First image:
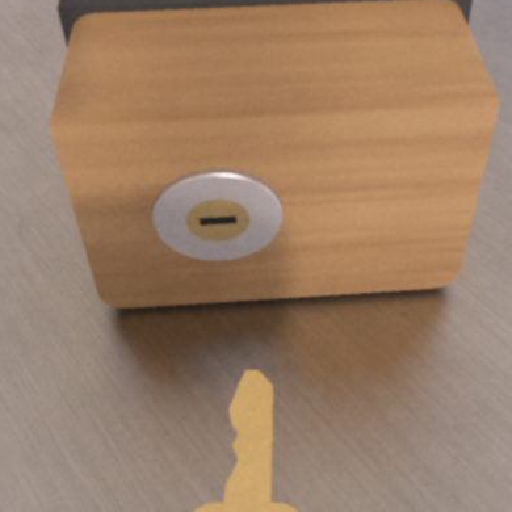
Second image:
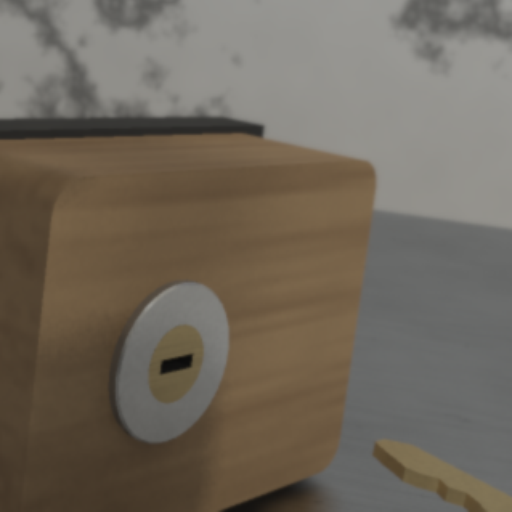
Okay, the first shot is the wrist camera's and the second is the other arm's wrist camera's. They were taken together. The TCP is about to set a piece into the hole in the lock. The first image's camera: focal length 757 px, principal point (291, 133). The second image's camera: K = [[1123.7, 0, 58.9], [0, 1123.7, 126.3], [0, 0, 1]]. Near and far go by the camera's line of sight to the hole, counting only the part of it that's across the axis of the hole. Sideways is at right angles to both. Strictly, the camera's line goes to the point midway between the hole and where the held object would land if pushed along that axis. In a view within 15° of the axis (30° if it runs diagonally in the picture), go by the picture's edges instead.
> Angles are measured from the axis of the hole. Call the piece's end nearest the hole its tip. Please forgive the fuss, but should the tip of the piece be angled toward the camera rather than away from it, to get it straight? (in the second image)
Yes

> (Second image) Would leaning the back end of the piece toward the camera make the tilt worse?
Yes

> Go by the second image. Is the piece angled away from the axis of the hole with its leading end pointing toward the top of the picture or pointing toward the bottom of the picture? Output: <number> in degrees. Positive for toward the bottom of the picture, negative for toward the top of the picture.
-5

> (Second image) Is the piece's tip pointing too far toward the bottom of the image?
No

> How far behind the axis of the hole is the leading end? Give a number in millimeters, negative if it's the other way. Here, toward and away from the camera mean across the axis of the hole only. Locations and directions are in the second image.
+6.2

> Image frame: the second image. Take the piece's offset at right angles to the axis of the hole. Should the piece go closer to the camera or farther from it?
Closer

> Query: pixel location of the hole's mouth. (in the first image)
(218, 220)

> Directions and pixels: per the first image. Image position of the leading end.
(252, 372)

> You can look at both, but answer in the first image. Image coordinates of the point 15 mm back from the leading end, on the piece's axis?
(248, 456)

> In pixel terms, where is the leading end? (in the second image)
(378, 447)

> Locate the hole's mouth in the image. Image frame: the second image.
(176, 363)

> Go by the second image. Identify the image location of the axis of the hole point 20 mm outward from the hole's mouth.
(272, 405)

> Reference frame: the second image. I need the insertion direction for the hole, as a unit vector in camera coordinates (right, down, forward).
[-0.66, -0.17, 0.73]

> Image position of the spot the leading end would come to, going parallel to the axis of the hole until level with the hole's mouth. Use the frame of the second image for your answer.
(198, 369)

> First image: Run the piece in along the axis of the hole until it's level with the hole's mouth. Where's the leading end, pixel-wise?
(246, 225)
